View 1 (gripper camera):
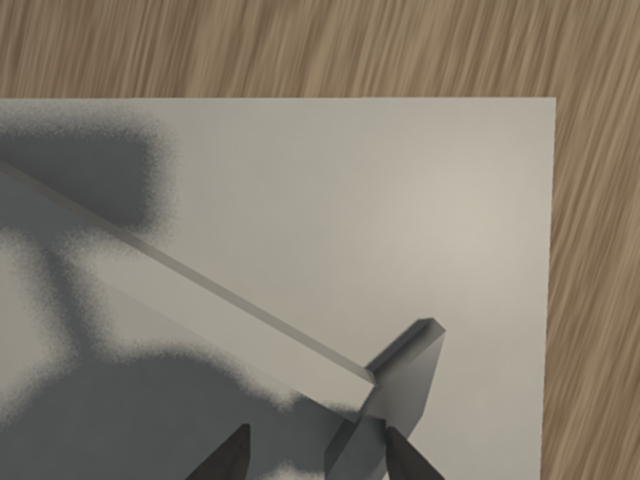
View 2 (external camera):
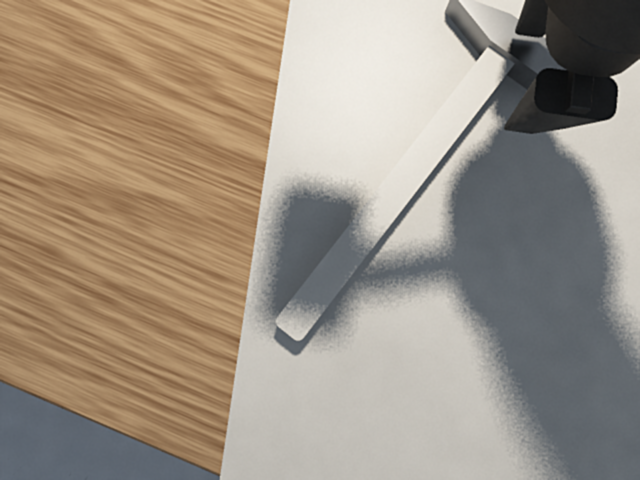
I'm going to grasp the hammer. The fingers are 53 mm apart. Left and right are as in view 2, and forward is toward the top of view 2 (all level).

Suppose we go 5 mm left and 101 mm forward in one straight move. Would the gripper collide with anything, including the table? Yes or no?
No
